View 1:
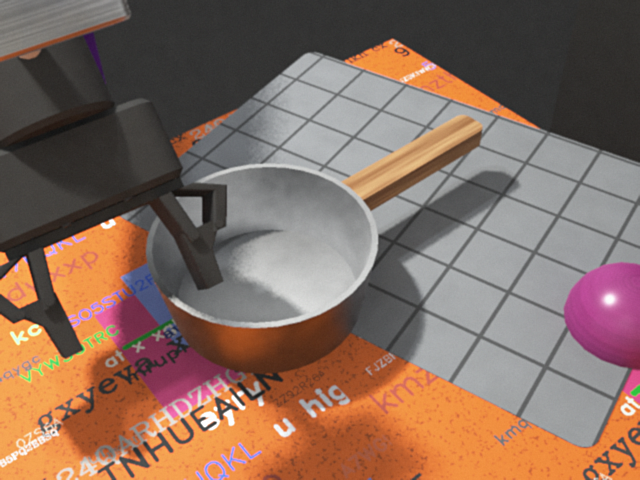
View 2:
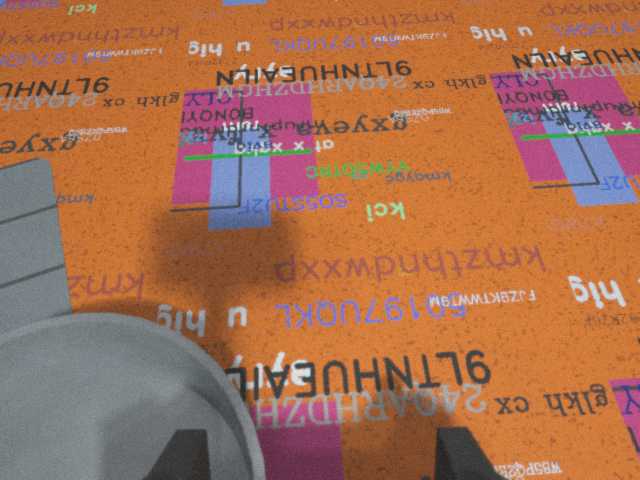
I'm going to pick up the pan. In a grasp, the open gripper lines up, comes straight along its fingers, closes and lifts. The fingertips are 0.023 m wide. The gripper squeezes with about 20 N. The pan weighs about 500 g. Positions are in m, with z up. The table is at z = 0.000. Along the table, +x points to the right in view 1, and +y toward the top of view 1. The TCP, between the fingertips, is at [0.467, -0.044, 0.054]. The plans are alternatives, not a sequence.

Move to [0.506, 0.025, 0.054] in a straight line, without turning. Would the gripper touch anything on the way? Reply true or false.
true

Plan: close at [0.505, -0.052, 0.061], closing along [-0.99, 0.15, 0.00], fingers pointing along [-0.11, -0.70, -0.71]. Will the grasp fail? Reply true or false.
true

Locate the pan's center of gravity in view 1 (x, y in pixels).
[276, 268]
